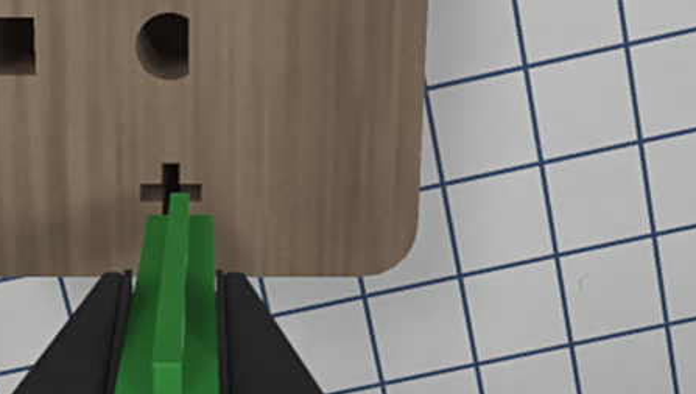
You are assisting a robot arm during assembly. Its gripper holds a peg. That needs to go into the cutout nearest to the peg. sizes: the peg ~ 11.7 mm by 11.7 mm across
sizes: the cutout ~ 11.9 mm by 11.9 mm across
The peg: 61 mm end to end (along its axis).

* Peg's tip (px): (180, 223)
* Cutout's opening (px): (170, 192)
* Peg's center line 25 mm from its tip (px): (176, 279)
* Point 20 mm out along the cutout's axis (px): (166, 229)
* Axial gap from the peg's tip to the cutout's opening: 8.3 mm
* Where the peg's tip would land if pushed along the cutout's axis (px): (181, 208)

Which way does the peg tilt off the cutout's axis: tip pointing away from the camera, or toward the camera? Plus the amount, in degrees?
0°

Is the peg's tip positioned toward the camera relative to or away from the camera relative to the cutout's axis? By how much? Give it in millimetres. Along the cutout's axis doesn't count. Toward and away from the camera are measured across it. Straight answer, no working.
Away, 2.9 mm

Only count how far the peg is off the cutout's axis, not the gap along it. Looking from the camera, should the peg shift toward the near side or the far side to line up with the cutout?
Near side

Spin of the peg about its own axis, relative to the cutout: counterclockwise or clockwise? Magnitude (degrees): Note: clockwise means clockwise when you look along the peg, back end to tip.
0°
